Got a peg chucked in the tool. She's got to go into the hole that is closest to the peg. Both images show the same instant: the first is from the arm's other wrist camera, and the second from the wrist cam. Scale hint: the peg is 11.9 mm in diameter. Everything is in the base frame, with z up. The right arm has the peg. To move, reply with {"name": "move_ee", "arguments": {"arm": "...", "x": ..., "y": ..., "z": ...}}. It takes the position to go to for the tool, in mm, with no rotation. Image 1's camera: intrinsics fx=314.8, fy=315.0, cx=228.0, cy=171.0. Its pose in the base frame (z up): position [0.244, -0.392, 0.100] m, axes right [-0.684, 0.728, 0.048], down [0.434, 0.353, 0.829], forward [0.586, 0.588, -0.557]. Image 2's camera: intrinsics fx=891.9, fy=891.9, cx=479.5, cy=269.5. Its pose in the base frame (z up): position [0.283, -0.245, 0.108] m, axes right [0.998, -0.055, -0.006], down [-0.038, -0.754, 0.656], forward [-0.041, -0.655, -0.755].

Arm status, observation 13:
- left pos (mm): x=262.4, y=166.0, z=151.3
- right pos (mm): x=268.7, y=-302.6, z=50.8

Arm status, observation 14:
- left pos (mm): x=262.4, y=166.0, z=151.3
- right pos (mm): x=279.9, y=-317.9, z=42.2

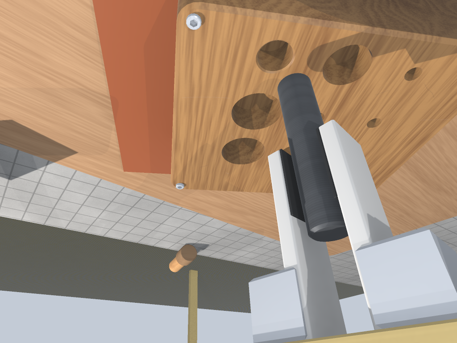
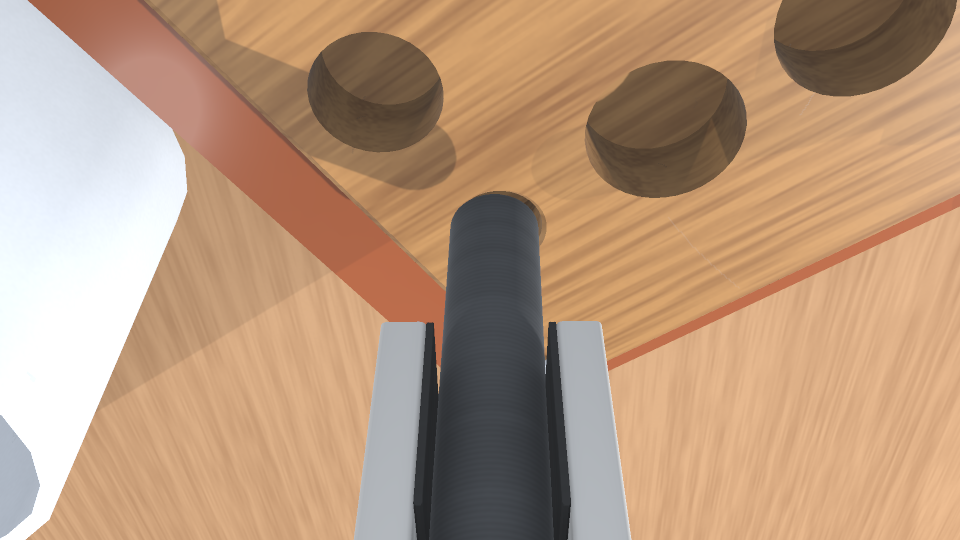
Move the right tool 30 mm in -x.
{"name": "move_ee", "arguments": {"arm": "right", "x": 249.9, "y": -317.9, "z": 42.2}}

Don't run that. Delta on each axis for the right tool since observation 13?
x=11.2, y=-15.3, z=-8.6

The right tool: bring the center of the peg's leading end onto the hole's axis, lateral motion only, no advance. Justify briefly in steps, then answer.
Now at x=279.9, y=-317.9, z=42.2
Move by x=0.4, y=-7.8, z=0.0
x: 279.9 + 0.4 = 280.3
y: -317.9 - 7.8 = -325.7
z: 42.2 + 0.0 = 42.2
Final answer: {"name": "move_ee", "arguments": {"arm": "right", "x": 280.3, "y": -325.7, "z": 42.2}}
